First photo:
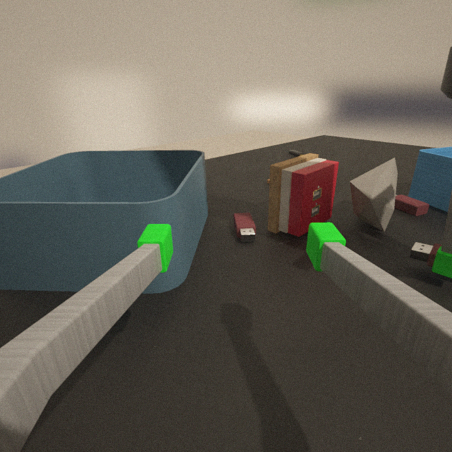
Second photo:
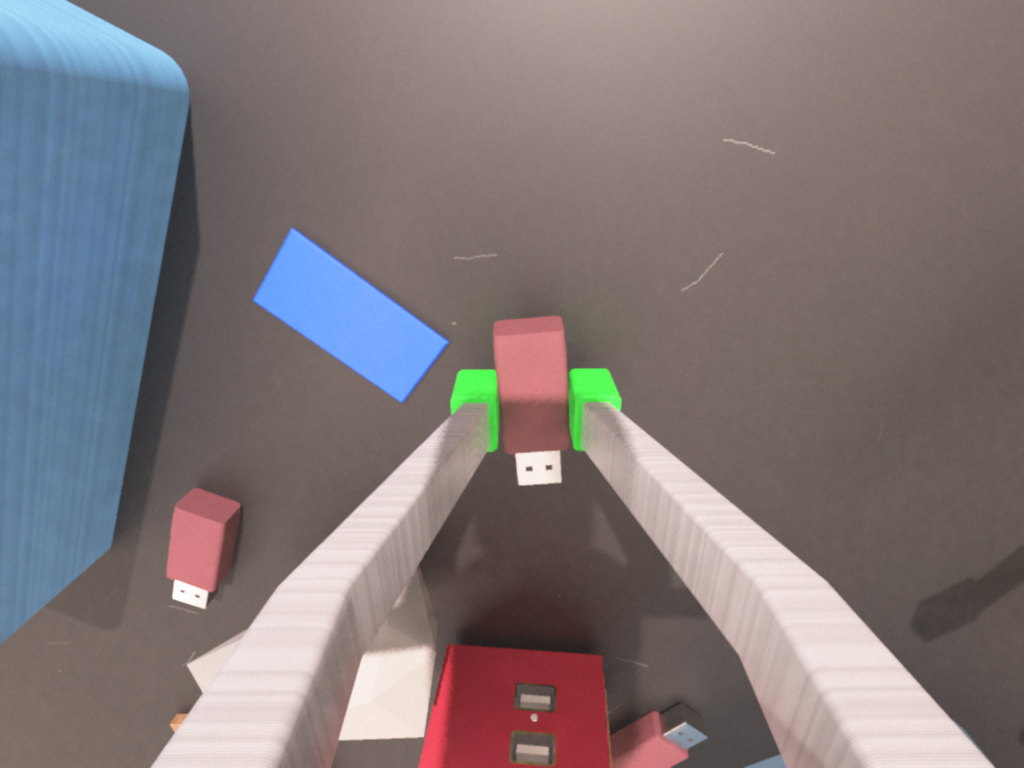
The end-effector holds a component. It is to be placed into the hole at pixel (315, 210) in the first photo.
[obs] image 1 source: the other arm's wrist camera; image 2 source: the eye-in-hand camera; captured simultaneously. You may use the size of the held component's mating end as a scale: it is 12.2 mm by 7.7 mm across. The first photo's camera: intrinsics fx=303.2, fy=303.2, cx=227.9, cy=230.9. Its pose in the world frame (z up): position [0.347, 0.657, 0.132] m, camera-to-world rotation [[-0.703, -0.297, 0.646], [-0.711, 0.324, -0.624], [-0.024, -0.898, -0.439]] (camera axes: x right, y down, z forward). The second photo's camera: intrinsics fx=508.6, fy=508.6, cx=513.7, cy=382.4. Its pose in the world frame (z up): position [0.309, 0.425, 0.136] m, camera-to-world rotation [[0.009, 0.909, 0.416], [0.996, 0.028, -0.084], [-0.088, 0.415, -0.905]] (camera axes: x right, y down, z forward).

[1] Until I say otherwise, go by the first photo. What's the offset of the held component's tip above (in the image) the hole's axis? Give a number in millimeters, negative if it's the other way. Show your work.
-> Tip at [412, 249], hole at [315, 210]
Gap along the axis ≈ 83.2 mm
Pushed straight in, it lands at [314, 219]
Its miss has a component of 8.7 px down in the image
Scale that way ≈ 1.1 px/mm
Offset = 8.7 / 1.1 = 7.9 mm
Final answer: -7.9
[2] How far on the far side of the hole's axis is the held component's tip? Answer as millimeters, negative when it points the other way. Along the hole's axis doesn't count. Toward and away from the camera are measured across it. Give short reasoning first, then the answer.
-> The first photo: tip at [412, 249], hole at [315, 210]
The second photo: tip at [539, 475], hole at [535, 697]
Let g be the gap along the axis, d the offset away from the first photo's camera, and s the offset downward in the first photo
s ≈ 7.9 mm
In the first photo it looks 76.0 mm out along the axis: 0.9 g + 0.45 d - 0.01 s = 76.0
In the second photo it looks 0.5 mm across the axis (right is positive): -0.89 d + 0.46 s = 0.5
Solving: g = 82.8 mm, d = 3.5 mm
Final answer: 3.5
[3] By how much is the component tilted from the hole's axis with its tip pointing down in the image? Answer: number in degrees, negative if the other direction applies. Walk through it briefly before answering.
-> Tip at [412, 249]
10 mm back along its center line: [428, 253]
If it were straight, that would be at [427, 254]
The difference has a component of 1.0 px up in the image
At about 1.38 px/mm, that's 1.0 / 1.38 = 0.7 mm
Its rear end leans asin(0.7 / 10) = 4° that way, so its tip points down in the image
Final answer: 4
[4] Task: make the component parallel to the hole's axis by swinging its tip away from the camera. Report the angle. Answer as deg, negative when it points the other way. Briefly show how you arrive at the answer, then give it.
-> If it were straight, the component would be seen about 80° from end-on
It's seen about 83° from end-on
Its rear end leans 83 - 80 = 3° away from the camera, so its tip points toward the camera
Final answer: 3
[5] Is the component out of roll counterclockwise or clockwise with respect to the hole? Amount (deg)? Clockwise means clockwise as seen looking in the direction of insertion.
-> Counterclockwise, 5°
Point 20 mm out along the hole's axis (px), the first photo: [335, 216]
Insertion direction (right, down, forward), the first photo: [-0.70, -0.30, 0.65]
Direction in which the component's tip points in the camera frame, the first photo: [-0.75, -0.23, 0.62]
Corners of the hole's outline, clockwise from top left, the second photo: [517, 684], [554, 687], [553, 710], [515, 707]
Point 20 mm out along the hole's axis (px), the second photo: [535, 656]
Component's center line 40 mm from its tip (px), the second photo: [529, 345]
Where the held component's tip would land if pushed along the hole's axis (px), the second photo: [536, 673]
